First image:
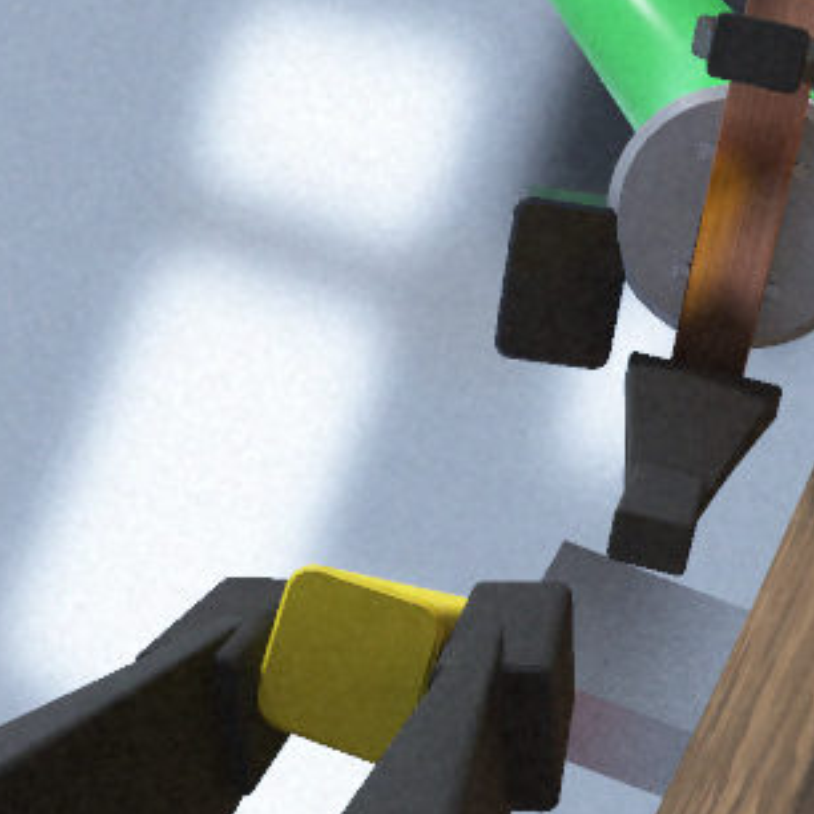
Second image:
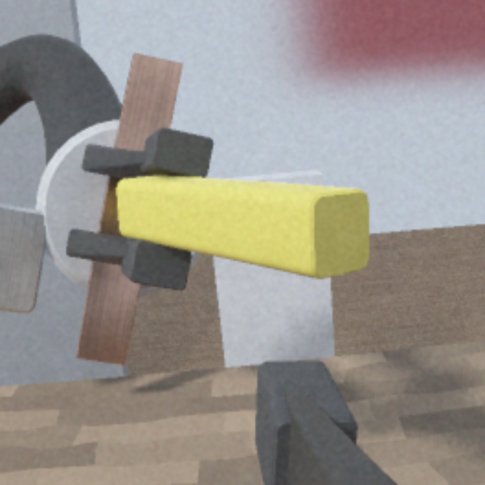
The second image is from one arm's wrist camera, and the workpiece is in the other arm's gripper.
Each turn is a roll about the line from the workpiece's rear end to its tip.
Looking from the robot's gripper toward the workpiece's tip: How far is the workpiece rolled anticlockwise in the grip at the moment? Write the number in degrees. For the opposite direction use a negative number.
-17
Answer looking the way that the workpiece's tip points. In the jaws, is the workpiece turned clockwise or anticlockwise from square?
Clockwise
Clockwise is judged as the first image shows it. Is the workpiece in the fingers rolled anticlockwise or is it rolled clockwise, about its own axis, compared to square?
Clockwise
